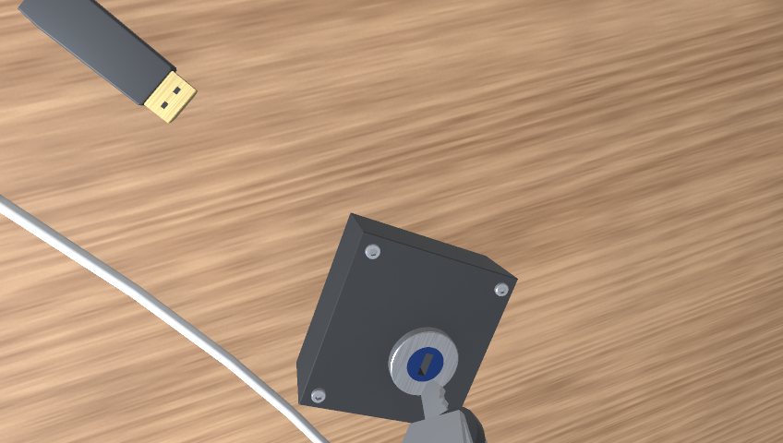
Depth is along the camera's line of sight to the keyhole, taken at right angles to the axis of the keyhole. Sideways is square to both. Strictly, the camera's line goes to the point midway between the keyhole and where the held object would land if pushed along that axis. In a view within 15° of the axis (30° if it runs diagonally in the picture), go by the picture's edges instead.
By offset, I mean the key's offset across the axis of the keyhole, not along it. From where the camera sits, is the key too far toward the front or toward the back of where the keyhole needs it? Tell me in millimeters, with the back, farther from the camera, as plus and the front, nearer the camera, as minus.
-2.7 mm
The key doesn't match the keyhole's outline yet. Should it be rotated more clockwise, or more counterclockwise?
It should be rotated more counterclockwise.
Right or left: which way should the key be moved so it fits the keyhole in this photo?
right
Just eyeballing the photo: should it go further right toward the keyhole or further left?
It should go further right.
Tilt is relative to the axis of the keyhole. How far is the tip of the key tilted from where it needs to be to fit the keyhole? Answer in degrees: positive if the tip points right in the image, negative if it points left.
+9°
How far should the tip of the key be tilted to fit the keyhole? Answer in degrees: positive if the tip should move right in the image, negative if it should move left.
-9°
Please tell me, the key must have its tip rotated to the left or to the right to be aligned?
To the left.
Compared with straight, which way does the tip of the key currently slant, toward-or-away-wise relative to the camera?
Away from the camera
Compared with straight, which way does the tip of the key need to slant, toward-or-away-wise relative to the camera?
Toward the camera
